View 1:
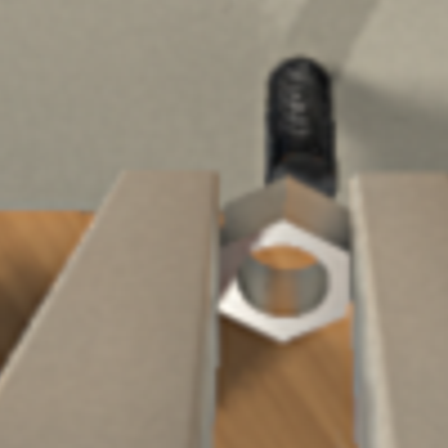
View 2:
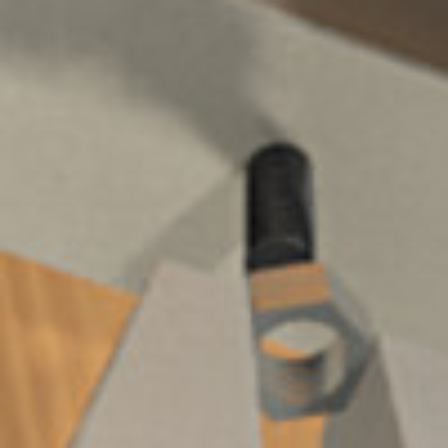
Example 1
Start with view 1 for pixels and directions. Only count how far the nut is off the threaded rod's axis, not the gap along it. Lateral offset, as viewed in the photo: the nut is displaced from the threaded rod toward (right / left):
Left
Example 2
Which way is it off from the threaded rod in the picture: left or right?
Left
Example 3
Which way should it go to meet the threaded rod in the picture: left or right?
Right
